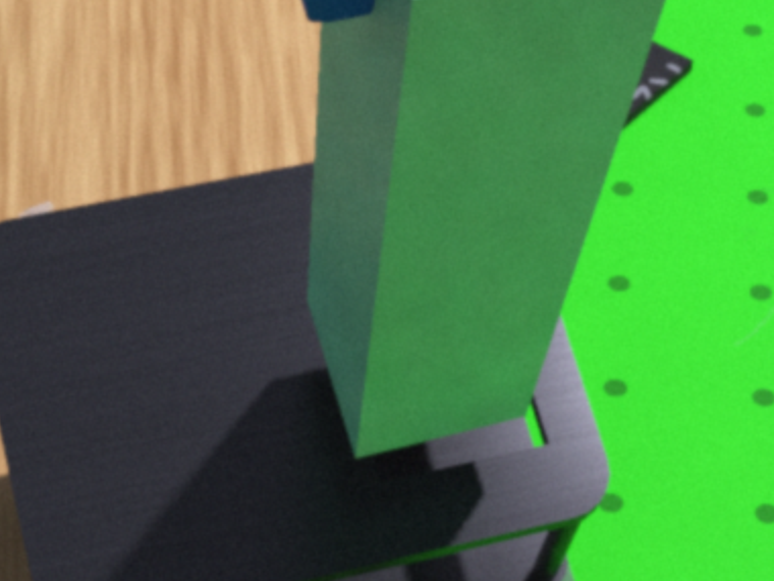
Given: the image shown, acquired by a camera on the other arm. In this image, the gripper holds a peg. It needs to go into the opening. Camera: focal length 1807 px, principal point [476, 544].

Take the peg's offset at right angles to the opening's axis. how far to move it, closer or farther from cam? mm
farther, 3 mm

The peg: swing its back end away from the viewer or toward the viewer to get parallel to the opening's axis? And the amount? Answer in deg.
0°
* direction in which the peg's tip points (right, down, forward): [-0.11, 0.33, 0.94]
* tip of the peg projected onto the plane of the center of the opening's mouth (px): [409, 393]

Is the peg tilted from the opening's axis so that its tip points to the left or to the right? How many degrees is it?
0°
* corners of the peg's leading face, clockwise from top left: [307, 300], [473, 263], [525, 416], [355, 458]
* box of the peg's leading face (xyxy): [307, 263, 525, 458]
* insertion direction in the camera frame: [-0.11, 0.33, 0.94]
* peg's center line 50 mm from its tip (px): [443, 206]
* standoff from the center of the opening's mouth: 14 mm
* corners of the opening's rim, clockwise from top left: [336, 325], [500, 290], [549, 443], [380, 481]
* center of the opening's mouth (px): [442, 384]
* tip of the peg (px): [416, 358]
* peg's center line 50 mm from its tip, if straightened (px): [443, 206]

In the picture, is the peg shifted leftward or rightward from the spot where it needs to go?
It's shifted leftward.

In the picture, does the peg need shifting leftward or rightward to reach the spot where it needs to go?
It needs shifting rightward.
